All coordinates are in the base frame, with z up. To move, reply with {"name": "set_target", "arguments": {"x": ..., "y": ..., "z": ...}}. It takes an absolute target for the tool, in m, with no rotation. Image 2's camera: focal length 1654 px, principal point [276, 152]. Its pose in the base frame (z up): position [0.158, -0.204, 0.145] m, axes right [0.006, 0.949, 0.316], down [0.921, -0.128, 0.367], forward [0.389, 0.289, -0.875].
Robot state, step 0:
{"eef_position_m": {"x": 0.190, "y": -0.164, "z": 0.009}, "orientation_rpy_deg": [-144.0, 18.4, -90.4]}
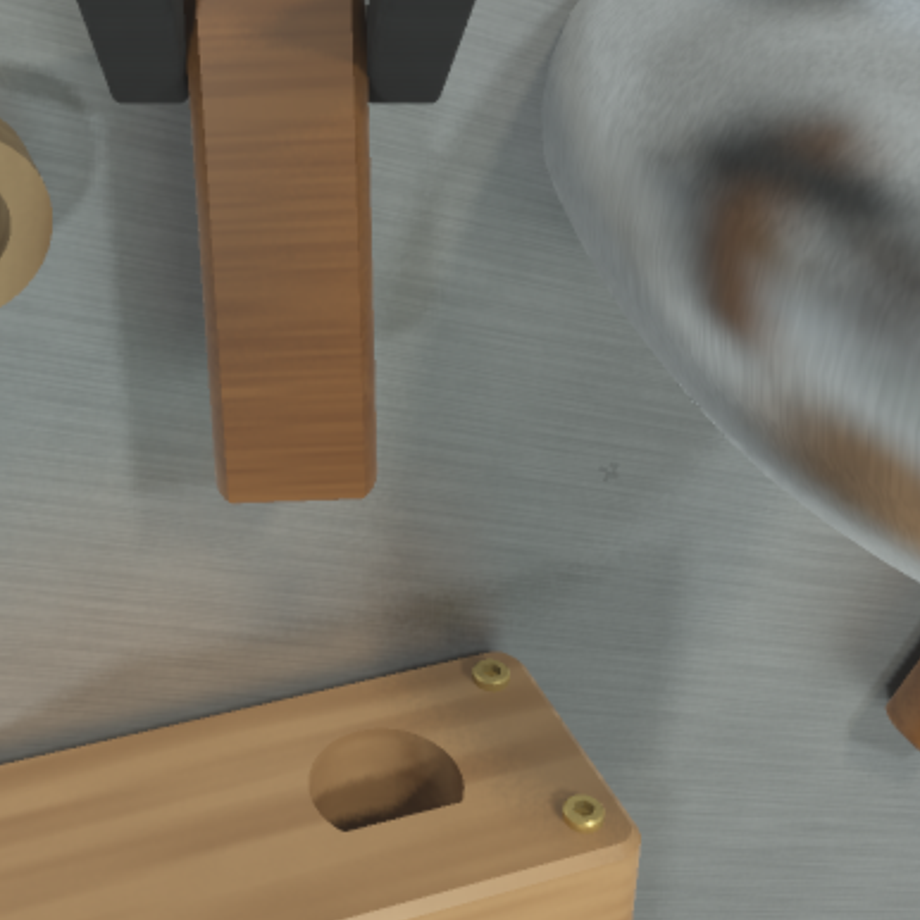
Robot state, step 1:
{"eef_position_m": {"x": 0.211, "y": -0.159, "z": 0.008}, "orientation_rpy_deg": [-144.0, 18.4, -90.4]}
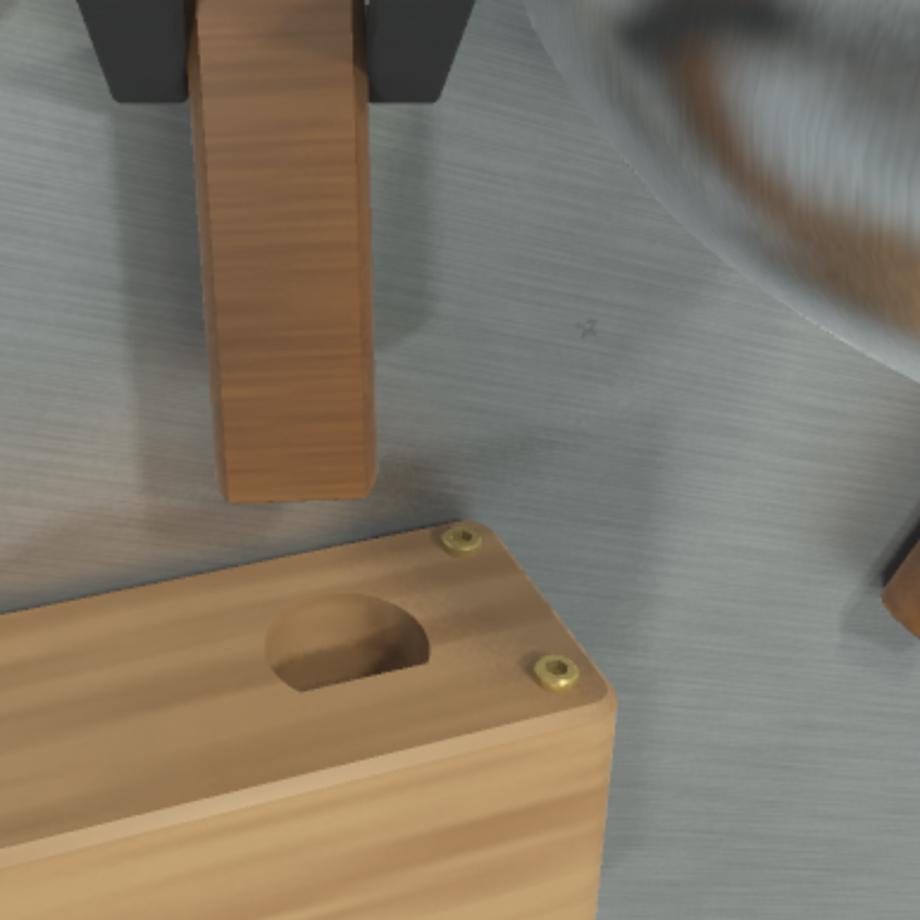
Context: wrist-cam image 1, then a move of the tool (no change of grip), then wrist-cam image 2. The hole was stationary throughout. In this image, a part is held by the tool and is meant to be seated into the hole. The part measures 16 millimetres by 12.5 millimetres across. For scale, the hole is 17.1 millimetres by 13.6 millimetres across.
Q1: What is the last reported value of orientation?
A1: [-144.0, 18.4, -90.4]

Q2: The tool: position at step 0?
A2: {"x": 0.190, "y": -0.164, "z": 0.009}

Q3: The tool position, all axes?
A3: {"x": 0.211, "y": -0.159, "z": 0.008}

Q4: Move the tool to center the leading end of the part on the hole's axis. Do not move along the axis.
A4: {"name": "set_target", "arguments": {"x": 0.211, "y": -0.154, "z": 0.010}}
